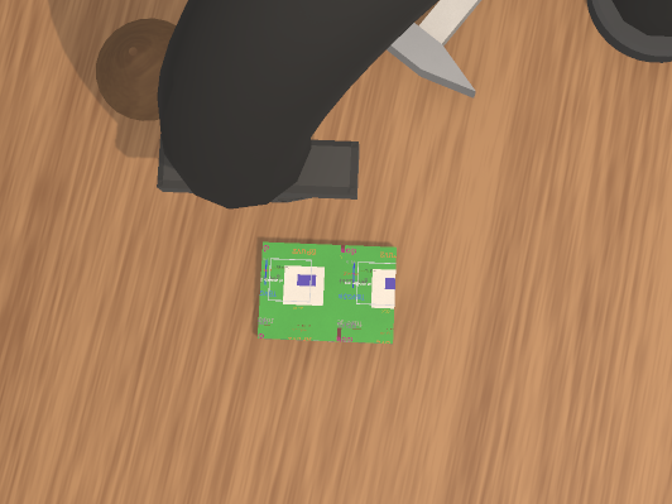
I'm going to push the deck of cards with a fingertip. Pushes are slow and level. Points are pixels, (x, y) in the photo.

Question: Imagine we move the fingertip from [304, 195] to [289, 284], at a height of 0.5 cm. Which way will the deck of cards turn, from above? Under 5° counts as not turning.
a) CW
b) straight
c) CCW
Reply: c
